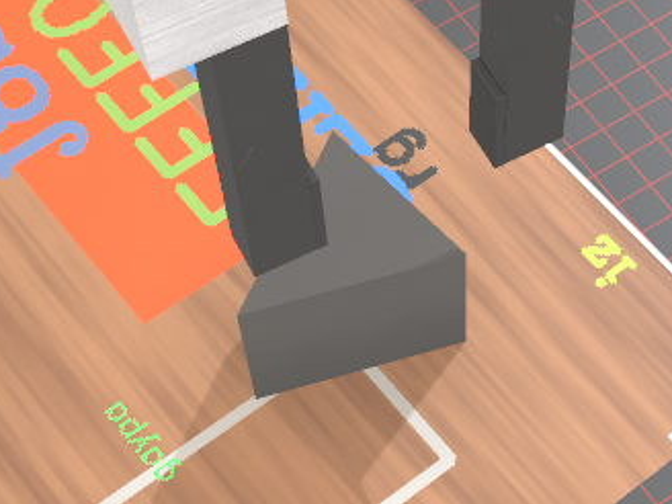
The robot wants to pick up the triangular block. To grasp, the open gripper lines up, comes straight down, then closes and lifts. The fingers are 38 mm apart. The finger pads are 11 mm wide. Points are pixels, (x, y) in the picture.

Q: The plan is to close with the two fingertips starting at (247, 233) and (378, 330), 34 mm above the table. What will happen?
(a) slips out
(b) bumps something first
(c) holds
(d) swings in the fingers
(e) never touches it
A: c
